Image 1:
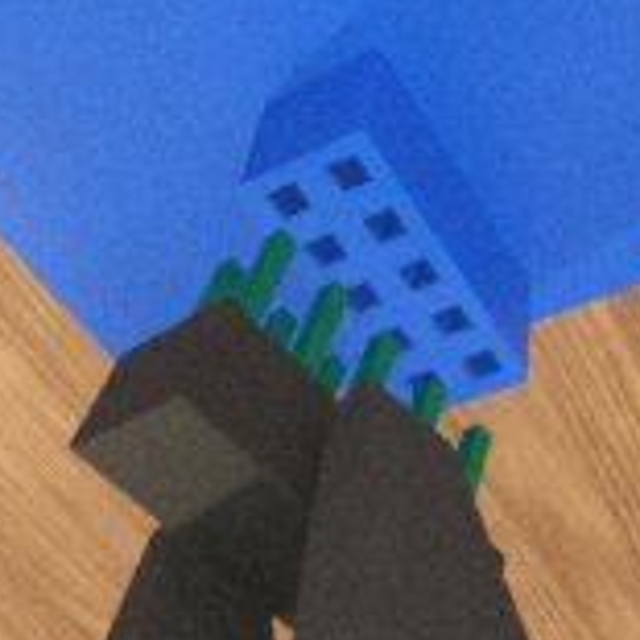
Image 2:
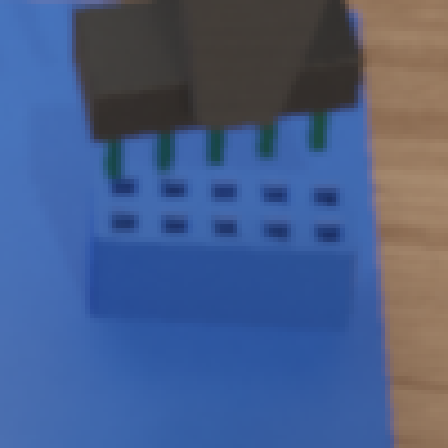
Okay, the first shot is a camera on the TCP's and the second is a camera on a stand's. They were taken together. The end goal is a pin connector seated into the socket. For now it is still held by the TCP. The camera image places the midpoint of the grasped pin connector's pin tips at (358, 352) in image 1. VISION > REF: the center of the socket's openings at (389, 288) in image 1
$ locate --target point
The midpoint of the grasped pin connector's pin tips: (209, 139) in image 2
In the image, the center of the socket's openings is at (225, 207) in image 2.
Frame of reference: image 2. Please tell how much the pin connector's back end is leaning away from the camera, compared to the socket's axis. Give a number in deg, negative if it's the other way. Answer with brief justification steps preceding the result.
If it were straight, the pin connector would be seen about 46° from end-on
It's seen about 36° from end-on
Its back end leans 46 - 36 = 10° towards the camera, so its leading end points away from the camera
=> -10
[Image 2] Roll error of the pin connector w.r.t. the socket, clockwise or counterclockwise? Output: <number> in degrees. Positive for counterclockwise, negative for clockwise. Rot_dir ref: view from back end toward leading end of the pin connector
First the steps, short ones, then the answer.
Across its leading end, its midline runs from (100, 153) to (317, 124)
Matched to the socket, that would run from (98, 136) to (320, 142)
So it's rolled about 11° counterclockwise
=> 11
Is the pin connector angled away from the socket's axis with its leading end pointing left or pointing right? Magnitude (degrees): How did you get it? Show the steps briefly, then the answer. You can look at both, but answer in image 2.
Leading end at (209, 139)
10 mm back along its center line: (212, 101)
If it were straight, that would be at (214, 92)
The difference has a component of 1.0 px left
At about 6.56 px/mm, that's 1.0 / 6.56 = 0.2 mm
Its back end leans asin(0.2 / 10) = 1° that way, so its leading end points right
=> Right, 1°
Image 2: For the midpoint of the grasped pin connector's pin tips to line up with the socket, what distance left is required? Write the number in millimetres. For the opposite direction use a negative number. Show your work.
Leading end at (209, 139), socket at (225, 207)
Gap along the axis ≈ 14.9 mm
Pushed straight in, it lands at (201, 206)
Its miss has a component of 24.1 px left
Scale that way ≈ 6.39 px/mm
Offset = 24.1 / 6.39 = 3.8 mm
=> -3.8
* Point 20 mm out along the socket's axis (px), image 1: (372, 407)
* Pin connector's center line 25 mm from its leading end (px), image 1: (285, 534)
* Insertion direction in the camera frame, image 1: [0.15, -0.68, 0.72]
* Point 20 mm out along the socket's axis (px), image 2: (236, 116)
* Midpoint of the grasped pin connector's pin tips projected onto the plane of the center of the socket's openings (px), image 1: (372, 266)
